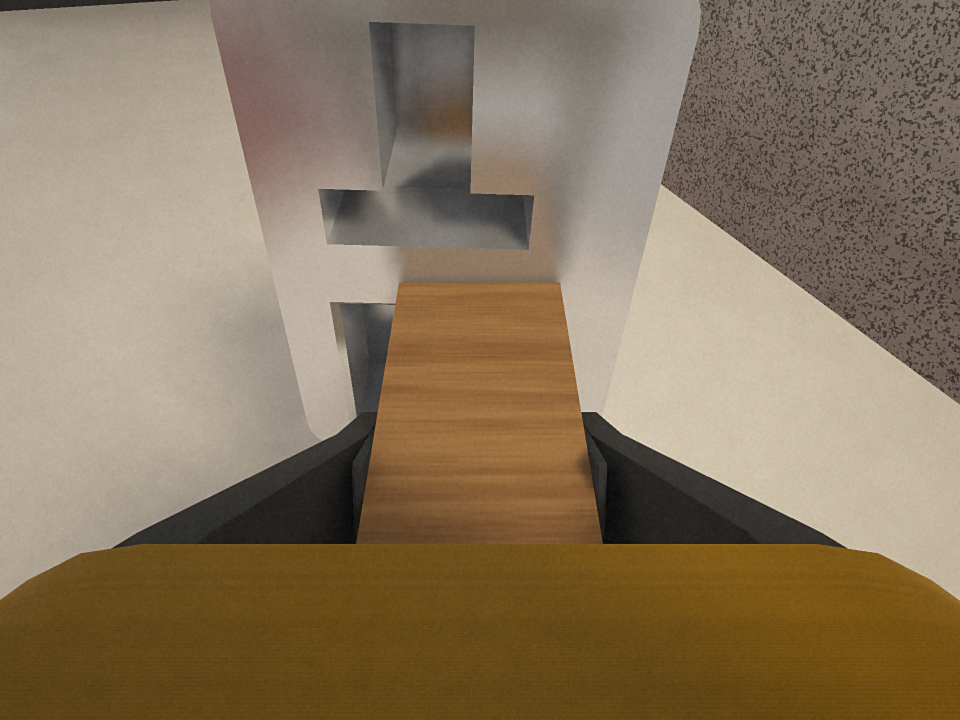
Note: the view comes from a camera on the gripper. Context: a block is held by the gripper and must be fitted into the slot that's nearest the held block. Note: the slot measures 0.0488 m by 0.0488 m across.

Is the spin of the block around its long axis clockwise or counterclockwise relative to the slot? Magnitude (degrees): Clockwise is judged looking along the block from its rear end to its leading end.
Counterclockwise, 2°

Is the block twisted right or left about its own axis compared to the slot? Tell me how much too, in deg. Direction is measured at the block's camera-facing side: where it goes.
Left, 2°

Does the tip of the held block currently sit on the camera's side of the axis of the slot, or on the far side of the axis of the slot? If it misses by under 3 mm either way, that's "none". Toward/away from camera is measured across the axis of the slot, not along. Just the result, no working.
Camera's side

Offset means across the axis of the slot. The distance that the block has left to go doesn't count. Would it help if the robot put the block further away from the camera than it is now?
Yes

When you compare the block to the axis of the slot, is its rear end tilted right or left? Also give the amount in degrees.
0°

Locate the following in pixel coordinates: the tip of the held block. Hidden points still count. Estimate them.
x=479, y=341

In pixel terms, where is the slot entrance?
x=431, y=375

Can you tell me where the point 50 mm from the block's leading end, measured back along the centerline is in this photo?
x=479, y=490

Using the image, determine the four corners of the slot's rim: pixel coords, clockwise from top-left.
x=338, y=308, x=520, y=312, x=508, y=432, x=357, y=428

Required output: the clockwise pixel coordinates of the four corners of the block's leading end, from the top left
x=402, y=283, x=556, y=283, x=545, y=391, x=413, y=391

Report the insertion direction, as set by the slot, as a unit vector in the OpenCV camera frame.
[0.00, -0.68, 0.73]

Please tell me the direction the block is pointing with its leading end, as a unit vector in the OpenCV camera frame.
[0.00, -0.68, 0.73]

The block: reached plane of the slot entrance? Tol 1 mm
Yes

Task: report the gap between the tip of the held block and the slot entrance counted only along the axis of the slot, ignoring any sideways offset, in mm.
0 mm

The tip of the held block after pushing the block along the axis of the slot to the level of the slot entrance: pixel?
x=479, y=341

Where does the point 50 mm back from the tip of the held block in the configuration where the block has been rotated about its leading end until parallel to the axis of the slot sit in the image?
x=479, y=490
